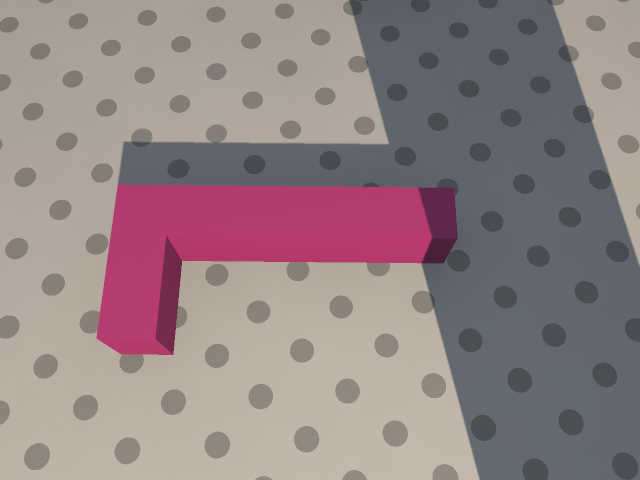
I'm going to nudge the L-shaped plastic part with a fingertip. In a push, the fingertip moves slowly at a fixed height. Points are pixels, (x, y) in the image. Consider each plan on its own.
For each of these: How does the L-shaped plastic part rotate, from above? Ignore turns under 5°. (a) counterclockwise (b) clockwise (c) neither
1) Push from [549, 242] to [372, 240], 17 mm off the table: c
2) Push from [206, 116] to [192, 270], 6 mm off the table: a
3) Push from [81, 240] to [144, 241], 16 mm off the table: c
